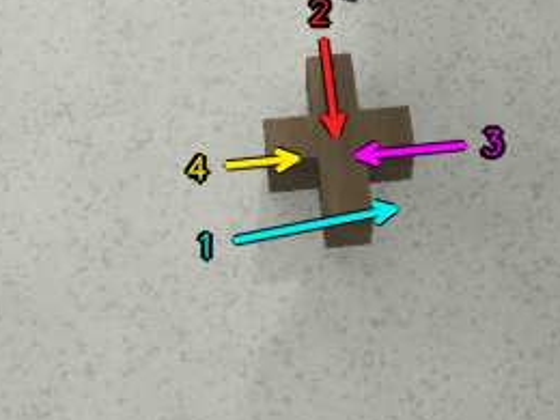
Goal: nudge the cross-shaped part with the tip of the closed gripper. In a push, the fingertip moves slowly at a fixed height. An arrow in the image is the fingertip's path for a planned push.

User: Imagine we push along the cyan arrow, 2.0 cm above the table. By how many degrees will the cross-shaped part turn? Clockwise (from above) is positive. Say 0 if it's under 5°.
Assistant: -42

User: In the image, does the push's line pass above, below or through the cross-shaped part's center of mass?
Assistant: Below it
